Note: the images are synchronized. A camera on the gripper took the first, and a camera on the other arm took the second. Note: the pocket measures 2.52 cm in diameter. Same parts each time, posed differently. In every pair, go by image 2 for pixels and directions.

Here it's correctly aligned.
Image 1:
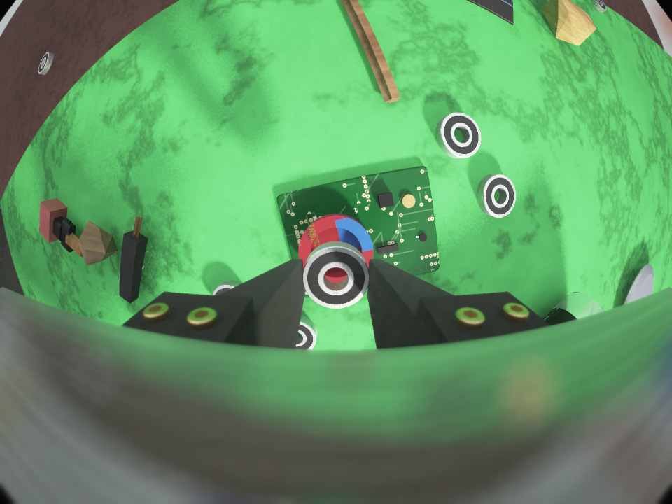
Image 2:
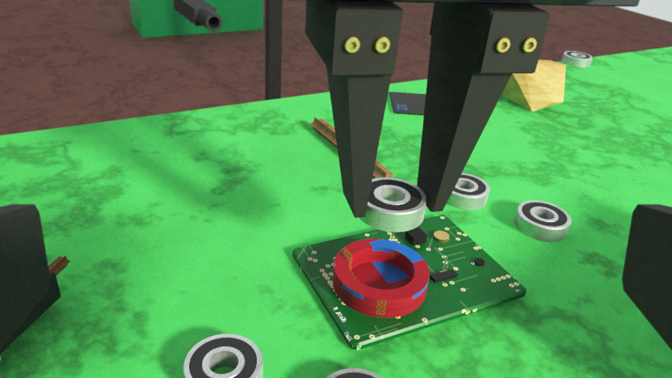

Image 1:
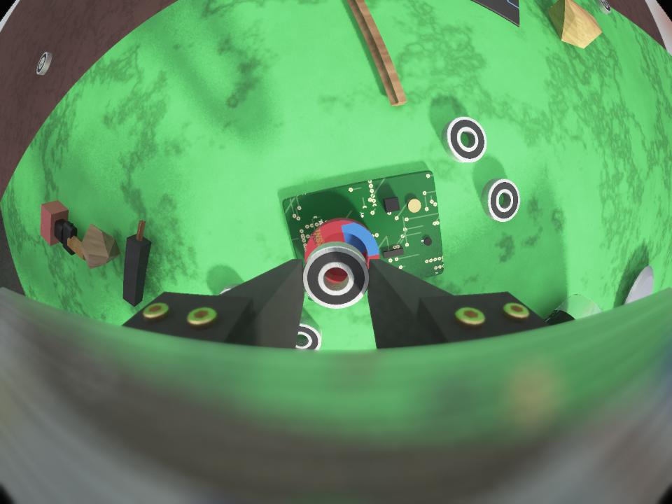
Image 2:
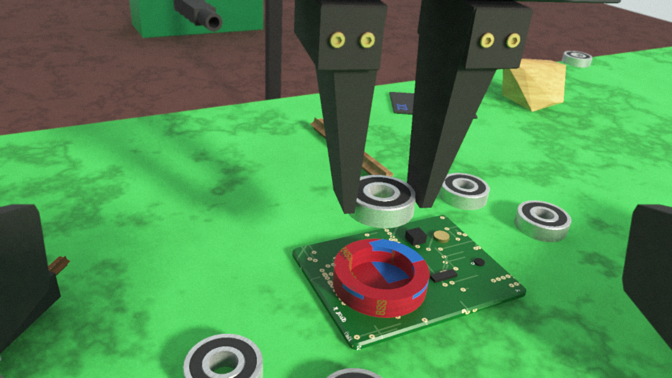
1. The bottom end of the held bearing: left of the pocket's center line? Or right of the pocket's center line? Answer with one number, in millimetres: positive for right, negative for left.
-3.7
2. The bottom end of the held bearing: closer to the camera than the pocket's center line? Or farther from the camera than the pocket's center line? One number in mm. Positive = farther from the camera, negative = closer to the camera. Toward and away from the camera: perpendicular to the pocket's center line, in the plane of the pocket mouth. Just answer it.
1.4
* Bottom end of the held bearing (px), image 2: (379, 208)
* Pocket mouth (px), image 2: (381, 267)
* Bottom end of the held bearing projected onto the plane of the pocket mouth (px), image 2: (372, 263)
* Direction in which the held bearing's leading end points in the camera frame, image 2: [-0.05, 0.86, 0.50]

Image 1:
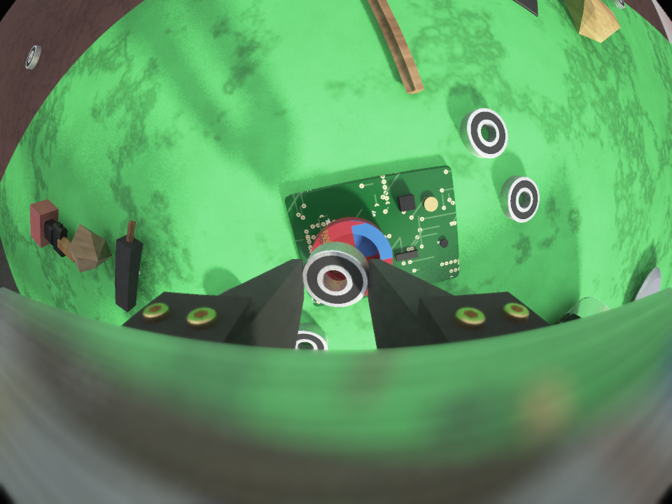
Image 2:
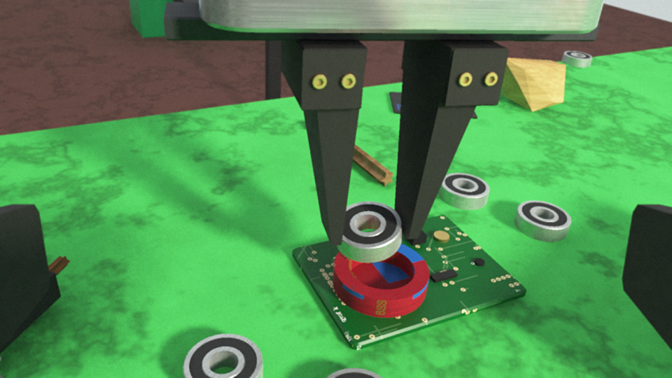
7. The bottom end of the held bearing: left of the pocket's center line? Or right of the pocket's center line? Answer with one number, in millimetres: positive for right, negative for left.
-6.3
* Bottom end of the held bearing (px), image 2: (368, 237)
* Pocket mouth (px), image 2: (381, 267)
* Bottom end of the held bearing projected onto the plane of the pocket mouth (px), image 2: (364, 266)
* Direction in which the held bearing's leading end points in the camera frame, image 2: [0.07, 0.76, 0.65]
